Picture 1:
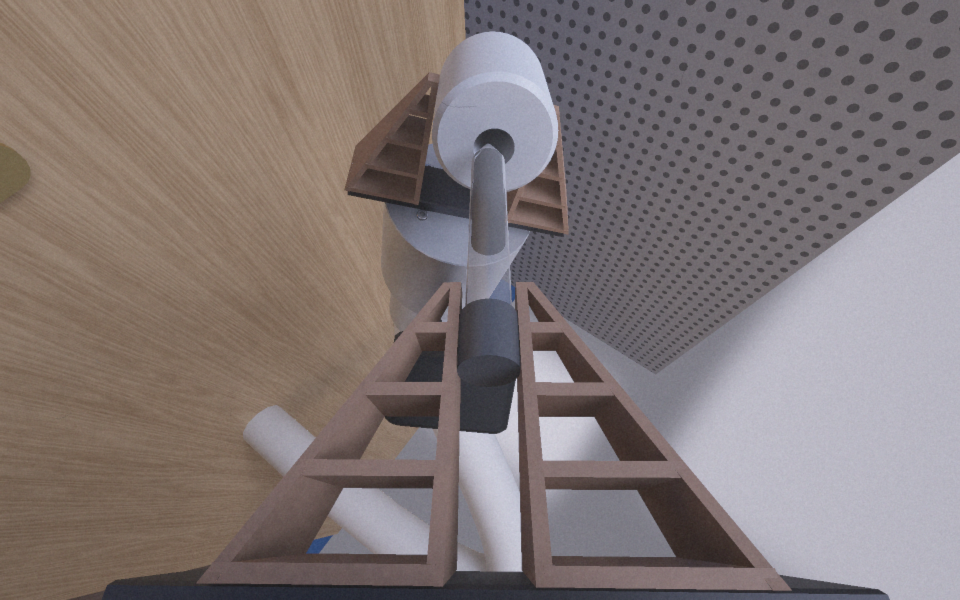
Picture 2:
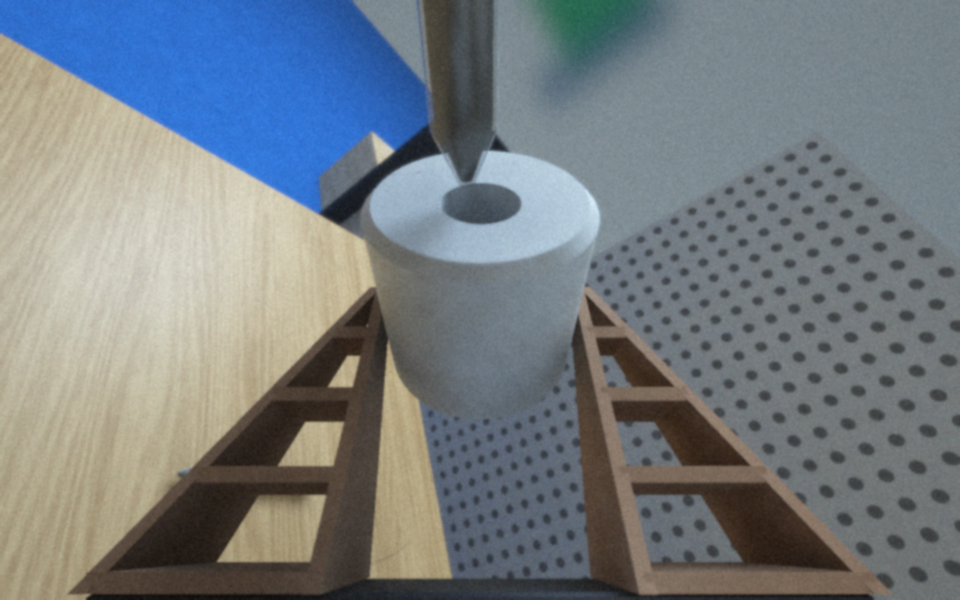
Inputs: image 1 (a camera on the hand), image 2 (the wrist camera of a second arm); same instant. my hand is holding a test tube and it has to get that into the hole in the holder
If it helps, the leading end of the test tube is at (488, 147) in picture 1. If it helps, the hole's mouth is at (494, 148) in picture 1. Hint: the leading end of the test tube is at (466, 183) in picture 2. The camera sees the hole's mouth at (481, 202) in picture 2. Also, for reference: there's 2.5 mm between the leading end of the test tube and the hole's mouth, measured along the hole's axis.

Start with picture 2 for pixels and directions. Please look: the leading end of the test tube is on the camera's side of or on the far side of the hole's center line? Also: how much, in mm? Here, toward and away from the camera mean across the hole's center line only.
1.3 mm to the far side
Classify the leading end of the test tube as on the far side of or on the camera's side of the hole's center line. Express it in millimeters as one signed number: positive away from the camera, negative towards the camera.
1.3
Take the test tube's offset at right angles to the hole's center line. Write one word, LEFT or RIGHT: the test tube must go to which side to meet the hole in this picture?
RIGHT
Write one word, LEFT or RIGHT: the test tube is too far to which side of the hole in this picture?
LEFT
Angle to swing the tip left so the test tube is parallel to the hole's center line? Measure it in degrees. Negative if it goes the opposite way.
1
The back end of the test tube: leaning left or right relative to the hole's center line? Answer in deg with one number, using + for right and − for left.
-1
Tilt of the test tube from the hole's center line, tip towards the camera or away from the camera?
away
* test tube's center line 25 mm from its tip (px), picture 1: (488, 198)
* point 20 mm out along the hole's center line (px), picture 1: (496, 185)
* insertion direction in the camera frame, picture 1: [-0.01, -0.76, 0.66]
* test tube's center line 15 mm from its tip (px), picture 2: (461, 78)
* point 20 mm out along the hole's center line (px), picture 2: (481, 58)
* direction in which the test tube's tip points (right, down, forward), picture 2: [0.02, 0.70, 0.71]
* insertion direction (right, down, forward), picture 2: [0.00, 0.73, 0.69]
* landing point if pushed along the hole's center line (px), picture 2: (466, 198)
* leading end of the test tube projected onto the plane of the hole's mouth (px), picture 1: (487, 143)
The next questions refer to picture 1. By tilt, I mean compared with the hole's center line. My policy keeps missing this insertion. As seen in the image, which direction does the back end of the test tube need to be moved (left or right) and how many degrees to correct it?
Right, 2 degrees
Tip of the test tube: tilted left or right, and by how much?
Right by 2°
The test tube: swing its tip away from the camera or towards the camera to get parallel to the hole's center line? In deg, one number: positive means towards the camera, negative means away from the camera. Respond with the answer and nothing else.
-1
